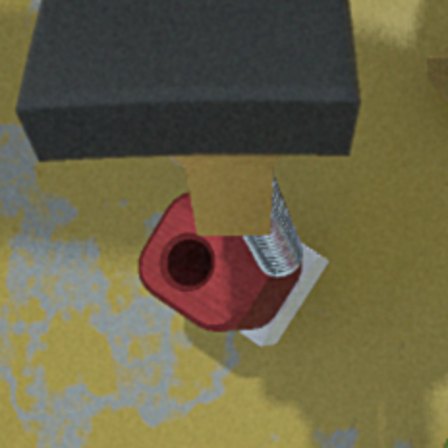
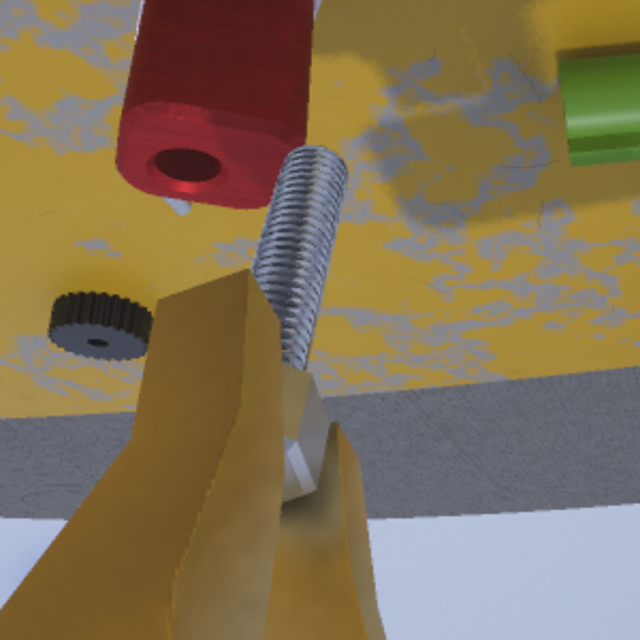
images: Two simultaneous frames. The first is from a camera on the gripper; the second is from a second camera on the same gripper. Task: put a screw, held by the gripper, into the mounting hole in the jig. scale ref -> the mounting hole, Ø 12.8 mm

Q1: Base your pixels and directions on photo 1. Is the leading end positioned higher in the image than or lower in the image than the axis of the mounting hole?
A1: higher
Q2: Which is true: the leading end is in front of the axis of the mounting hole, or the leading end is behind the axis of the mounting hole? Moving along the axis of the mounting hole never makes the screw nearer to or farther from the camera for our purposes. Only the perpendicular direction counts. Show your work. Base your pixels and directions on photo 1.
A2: Photo 1: leading end at (280, 255), mounting hole at (187, 262)
Photo 2: leading end at (315, 170), mounting hole at (186, 171)
Let g be the gap along the axis, d the offset away from photo 1's camera, and s the offset downward in photo 1
s ≈ -8.2 mm
In photo 1 it looks -22.2 mm out along the axis: 0.35 g + 0.94 d + 0.06 s = -22.2
In photo 2 it looks -3.4 mm out along the axis: 0.85 g + 0.12 d + 0.51 s = -3.4
Solving: g = 4.4 mm, d = -24.7 mm
Answer: in front
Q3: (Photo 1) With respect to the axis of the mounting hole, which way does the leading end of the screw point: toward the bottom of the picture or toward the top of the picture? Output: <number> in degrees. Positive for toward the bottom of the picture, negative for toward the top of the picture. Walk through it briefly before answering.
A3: Leading end at (280, 255)
10 mm back along its center line: (272, 237)
If it were straight, that would be at (271, 252)
The difference has a component of 14.4 px toward the top of the picture
At about 4.23 px/mm, that's 14.4 / 4.23 = 3.4 mm
Its back end leans asin(3.4 / 10) = 20° that way, so its leading end points toward the bottom of the picture
Answer: 20
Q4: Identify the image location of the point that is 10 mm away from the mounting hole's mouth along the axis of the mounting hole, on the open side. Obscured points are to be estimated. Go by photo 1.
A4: (173, 259)
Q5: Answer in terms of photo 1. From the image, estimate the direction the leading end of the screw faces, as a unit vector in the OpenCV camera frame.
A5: [0.23, 0.27, 0.94]
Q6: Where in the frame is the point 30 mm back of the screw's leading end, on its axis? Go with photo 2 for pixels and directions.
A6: (284, 289)
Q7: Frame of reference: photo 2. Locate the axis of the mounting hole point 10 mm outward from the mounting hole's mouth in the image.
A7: (180, 217)
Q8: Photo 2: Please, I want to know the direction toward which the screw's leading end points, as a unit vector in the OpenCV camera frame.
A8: [0.21, -0.69, 0.69]
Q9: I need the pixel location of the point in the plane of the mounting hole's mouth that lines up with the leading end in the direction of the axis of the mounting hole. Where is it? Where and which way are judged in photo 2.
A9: (317, 149)
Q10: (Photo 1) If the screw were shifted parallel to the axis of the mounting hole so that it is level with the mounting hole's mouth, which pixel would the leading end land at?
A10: (284, 257)
